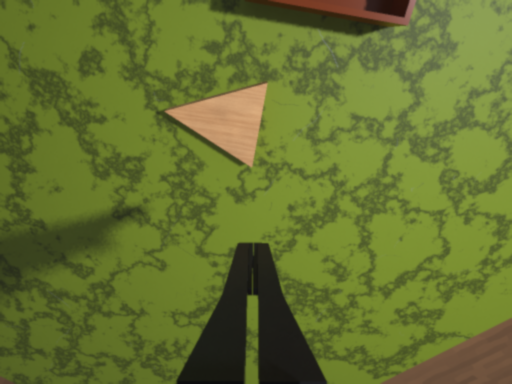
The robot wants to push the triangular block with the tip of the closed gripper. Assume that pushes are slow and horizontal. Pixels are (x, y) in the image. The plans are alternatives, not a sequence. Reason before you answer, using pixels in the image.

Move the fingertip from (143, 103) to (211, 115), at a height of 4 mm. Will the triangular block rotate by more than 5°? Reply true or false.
Center of mass: (228, 120)
Looking along the push, its line passes 1 mm left of the center of mass.
That leaves almost no lever to turn it.
Answer: false

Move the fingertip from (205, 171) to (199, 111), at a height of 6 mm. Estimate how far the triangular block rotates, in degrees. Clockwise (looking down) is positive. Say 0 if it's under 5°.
Center of mass: (228, 120)
Looking along the push, its line passes 24 mm left of the center of mass.
Pushing on the left turns it clockwise.
Answer: 30

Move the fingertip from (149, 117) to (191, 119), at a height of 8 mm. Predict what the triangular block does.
Center of mass: (228, 120)
Looking along the push, its line passes 1 mm right of the center of mass.
The fingertip meets that side 59° from head-on, so it slides along it, and the force ends up left of the center of mass.
That turns it clockwise.
Answer: It slides, and turns clockwise by about 15° (seen from above).

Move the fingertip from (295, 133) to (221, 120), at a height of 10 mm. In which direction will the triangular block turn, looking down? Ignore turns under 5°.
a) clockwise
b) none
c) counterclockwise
Center of mass: (228, 120)
The line of the push goes through the center of mass.
That leaves almost no lever to turn it.
Answer: b

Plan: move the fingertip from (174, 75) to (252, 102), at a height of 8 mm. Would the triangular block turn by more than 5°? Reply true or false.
Center of mass: (228, 120)
Looking along the push, its line passes 20 mm left of the center of mass.
Pushing on the left turns it clockwise.
Answer: true

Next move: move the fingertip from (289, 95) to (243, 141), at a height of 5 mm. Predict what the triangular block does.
Center of mass: (228, 120)
Looking along the push, its line passes 22 mm left of the center of mass.
Pushing on the left turns it clockwise.
Answer: It slides, and turns clockwise by about 20° (seen from above).
